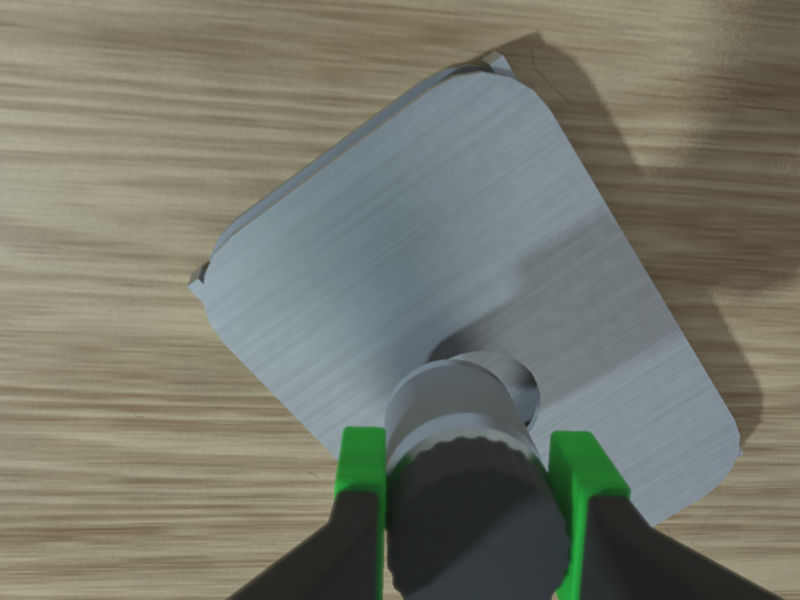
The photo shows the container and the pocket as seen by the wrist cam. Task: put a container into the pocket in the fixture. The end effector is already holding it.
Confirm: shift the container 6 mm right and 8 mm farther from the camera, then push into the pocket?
Not yet. Tilt the container's rear end 14° farther from the camera, pivoting on its leading end. Then make that move, and push it straight in.
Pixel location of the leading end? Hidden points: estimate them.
(449, 419)
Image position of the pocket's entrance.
(475, 409)
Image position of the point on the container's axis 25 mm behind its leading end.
(460, 469)
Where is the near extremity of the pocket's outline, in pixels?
(456, 355)
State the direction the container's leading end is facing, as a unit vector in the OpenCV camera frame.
[-0.01, -0.21, 0.98]
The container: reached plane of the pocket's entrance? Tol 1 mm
No
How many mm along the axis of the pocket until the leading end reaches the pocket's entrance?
11 mm
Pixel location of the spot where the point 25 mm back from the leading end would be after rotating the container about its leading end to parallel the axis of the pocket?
(473, 495)
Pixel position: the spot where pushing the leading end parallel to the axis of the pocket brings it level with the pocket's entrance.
(440, 393)
